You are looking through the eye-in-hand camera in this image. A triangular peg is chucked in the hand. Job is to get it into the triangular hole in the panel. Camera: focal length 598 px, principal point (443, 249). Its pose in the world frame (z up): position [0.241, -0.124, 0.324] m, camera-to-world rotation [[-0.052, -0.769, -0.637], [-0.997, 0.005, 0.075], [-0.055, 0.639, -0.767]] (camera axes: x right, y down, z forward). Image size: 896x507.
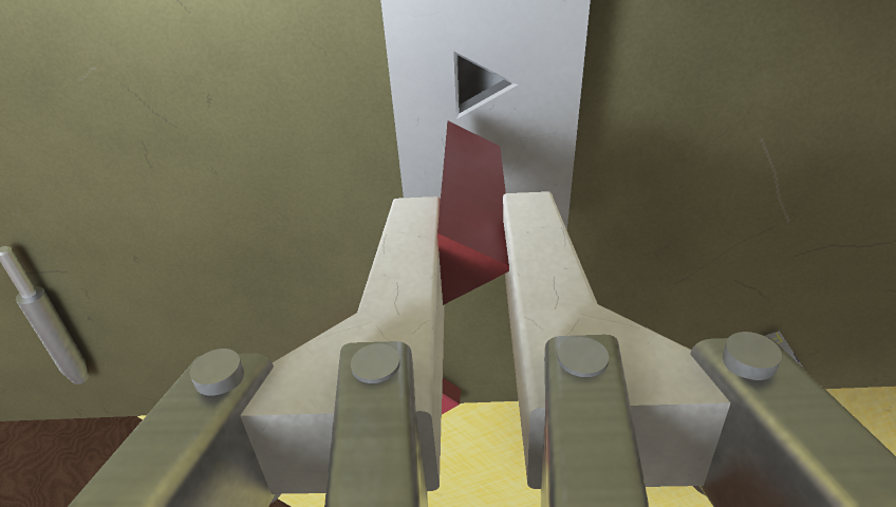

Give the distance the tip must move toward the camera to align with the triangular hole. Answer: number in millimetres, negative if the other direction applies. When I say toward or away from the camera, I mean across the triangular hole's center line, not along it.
8
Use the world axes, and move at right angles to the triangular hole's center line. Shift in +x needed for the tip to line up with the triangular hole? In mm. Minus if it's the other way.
8
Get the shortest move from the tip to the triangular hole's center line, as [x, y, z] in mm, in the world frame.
[8.1, -1.9, 0.0]
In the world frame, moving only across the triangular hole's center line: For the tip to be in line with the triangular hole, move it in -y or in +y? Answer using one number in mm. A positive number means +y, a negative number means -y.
-2
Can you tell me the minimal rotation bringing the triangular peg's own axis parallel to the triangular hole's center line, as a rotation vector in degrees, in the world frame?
[-2, -9, 0]
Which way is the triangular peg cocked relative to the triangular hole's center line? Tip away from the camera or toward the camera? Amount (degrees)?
Away, 9°
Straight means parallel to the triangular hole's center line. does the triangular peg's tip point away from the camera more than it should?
yes
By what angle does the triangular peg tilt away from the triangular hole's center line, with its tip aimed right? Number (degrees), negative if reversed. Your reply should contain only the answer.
-1
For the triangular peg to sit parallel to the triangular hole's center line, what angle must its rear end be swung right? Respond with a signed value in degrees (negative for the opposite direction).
-1
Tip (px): (466, 147)
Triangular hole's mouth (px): (476, 85)
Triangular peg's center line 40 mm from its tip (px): (465, 259)
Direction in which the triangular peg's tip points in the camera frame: [0.04, -0.52, 0.86]
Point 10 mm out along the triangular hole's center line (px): (475, 109)
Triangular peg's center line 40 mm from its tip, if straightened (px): (458, 294)
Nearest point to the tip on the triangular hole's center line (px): (475, 108)
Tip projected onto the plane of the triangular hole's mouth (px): (467, 124)
